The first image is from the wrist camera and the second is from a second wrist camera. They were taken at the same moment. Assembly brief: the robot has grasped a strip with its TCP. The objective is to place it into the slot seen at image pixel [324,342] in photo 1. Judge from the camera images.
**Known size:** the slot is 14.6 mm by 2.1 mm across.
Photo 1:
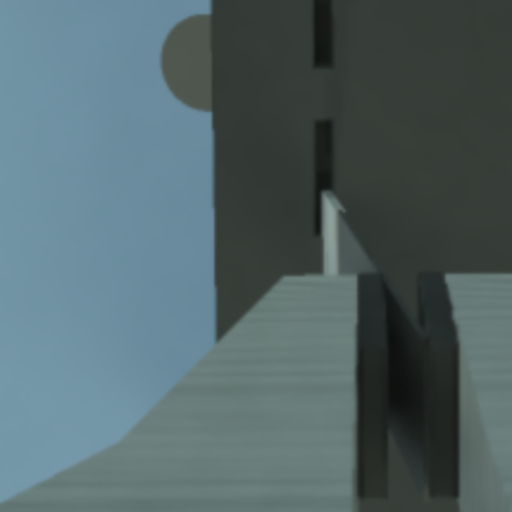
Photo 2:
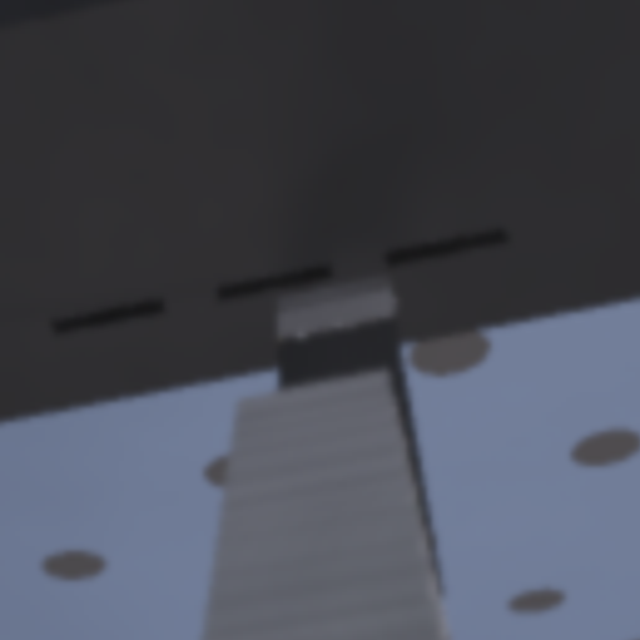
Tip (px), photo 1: [327, 244]
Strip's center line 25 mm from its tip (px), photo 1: [361, 305]
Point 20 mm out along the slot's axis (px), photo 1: [318, 400]
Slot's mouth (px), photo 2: [444, 248]
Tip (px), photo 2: [333, 290]
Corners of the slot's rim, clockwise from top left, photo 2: [383, 254], [504, 229], [506, 243], [386, 267]
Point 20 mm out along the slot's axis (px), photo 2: [470, 352]
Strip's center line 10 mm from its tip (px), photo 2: [336, 329]
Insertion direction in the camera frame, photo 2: [0.00, -0.60, 0.80]
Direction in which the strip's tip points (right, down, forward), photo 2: [0.04, -0.46, 0.89]
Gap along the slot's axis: 4.6 mm
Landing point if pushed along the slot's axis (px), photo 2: [330, 268]
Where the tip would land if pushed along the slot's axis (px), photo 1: [328, 235]

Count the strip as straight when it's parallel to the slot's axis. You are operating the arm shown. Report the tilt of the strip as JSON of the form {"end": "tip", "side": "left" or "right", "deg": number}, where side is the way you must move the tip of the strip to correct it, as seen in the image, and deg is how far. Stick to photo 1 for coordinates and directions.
{"end": "tip", "side": "right", "deg": 10}

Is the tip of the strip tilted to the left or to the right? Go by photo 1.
The tip is tilted to the left.

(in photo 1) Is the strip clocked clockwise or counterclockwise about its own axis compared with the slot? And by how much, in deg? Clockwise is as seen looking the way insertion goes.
1 degree counterclockwise

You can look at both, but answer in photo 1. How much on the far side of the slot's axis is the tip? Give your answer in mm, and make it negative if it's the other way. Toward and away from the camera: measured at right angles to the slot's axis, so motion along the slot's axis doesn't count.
-13.9

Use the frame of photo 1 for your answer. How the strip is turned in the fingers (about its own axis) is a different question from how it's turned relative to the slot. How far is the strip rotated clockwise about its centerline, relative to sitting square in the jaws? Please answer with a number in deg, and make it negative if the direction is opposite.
0

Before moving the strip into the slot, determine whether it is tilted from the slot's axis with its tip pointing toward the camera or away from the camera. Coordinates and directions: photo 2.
Away
